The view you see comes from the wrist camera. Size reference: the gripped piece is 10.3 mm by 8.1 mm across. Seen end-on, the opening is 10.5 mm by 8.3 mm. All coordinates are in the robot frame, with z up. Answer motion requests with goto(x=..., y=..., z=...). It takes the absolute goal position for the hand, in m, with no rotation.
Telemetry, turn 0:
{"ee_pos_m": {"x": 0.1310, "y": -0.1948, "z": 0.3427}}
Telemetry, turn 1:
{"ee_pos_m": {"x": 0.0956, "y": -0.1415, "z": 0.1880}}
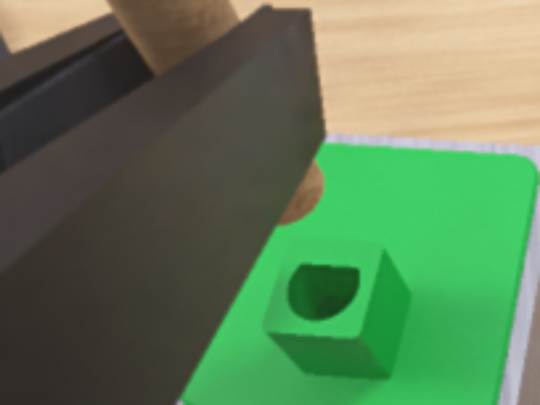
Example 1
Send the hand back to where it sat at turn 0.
goto(x=0.1310, y=-0.1948, z=0.3427)
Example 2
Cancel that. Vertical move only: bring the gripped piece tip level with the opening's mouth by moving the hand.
goto(x=0.0956, y=-0.1415, z=0.1681)
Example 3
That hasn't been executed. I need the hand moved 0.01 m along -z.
goto(x=0.0956, y=-0.1415, z=0.1780)
